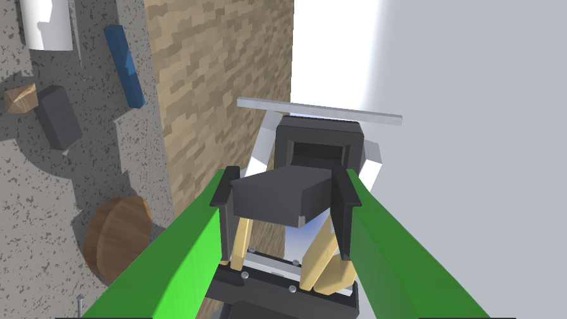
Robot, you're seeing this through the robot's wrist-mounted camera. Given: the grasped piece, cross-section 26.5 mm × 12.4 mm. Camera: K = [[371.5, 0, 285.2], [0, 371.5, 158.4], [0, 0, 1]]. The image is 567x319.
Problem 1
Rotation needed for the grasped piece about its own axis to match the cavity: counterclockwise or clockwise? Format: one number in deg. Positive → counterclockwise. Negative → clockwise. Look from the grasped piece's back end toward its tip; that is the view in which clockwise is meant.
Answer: -4
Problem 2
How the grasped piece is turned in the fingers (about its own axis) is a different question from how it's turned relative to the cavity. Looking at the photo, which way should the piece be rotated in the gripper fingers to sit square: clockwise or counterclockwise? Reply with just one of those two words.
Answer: counterclockwise
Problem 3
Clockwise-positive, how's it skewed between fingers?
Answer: +3°
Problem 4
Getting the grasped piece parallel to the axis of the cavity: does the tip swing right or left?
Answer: Left
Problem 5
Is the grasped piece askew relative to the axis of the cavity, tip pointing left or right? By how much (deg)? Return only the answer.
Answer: 19° right
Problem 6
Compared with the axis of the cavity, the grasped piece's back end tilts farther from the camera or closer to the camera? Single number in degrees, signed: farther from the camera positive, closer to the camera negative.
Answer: -10
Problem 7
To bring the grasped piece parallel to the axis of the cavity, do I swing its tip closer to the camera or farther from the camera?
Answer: Closer
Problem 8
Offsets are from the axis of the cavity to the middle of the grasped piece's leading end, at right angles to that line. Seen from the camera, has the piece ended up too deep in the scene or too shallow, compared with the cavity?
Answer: Too deep
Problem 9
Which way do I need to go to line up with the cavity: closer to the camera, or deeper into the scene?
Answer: Closer to the camera.
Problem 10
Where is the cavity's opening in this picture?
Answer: [317, 157]
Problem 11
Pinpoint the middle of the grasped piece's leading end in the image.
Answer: [315, 181]
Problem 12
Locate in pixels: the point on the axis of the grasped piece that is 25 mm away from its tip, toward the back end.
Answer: [294, 190]
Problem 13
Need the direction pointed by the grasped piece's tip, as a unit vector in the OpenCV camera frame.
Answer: [0.41, -0.09, 0.91]
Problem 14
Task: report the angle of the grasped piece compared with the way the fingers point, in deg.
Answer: 27
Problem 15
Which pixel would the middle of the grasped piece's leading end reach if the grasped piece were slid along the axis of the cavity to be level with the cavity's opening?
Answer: [316, 165]
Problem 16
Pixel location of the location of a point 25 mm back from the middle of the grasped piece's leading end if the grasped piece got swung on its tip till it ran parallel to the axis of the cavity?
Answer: [313, 203]
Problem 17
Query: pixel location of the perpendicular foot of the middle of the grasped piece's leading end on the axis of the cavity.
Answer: [316, 171]
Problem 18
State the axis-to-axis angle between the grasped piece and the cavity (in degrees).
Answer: 21
